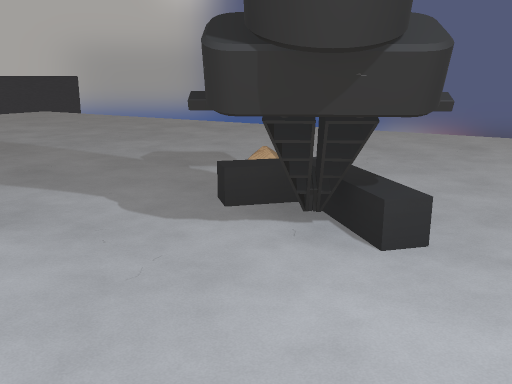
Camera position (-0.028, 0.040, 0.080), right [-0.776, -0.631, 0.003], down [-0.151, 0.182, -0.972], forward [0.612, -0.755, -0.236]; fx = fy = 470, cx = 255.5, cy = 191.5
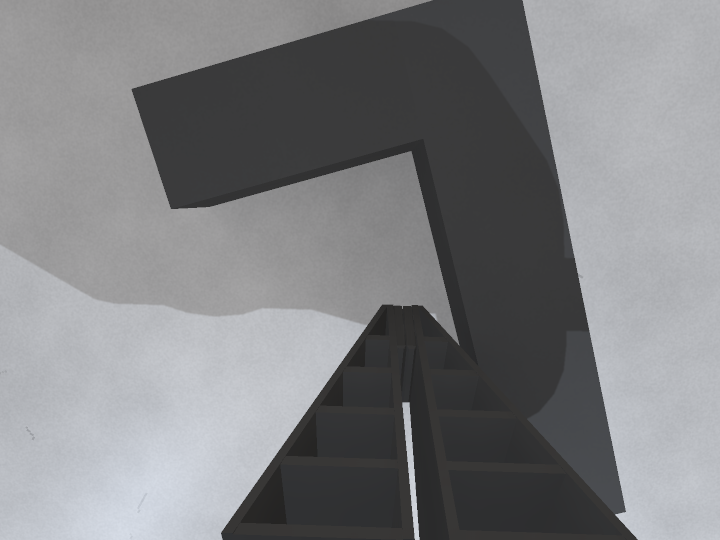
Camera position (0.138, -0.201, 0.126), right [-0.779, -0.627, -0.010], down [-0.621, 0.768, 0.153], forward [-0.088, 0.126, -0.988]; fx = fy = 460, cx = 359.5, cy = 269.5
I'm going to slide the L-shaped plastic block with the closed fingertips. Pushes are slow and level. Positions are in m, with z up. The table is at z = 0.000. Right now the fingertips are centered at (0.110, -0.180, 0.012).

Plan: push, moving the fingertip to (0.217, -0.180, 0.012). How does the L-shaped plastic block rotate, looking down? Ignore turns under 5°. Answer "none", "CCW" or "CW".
CW
